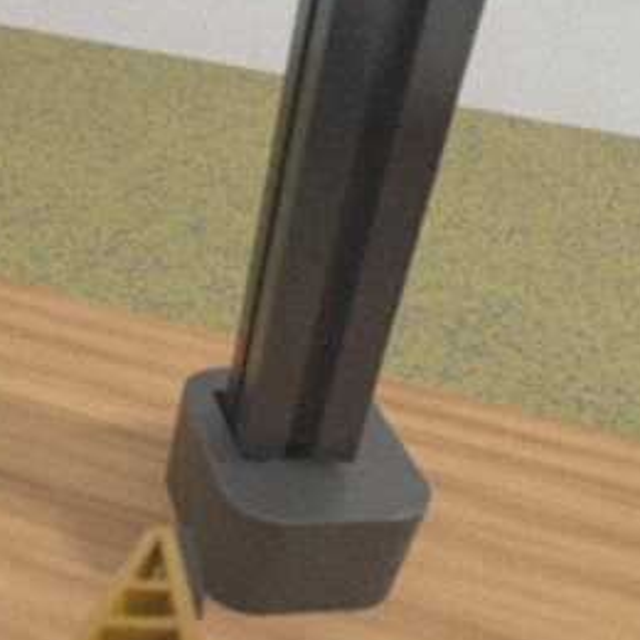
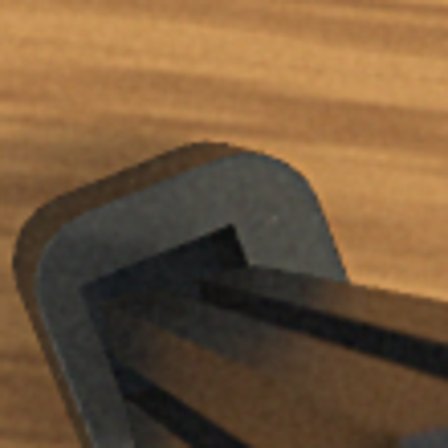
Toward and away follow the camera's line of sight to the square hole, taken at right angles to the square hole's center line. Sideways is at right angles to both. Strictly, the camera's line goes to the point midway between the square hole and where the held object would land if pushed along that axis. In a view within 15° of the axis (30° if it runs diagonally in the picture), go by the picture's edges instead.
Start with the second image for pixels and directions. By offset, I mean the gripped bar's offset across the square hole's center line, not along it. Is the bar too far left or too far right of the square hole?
right
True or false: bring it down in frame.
False
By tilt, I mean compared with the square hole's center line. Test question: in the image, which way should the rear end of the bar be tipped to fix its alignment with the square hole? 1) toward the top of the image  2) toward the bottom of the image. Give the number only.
2
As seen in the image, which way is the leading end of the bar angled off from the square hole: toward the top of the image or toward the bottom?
bottom
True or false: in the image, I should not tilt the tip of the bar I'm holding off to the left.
False
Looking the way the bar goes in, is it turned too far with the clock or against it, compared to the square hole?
With it
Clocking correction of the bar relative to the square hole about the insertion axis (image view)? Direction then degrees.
CCW 8.8 deg
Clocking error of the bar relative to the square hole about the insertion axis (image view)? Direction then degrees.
CW 8.8 deg
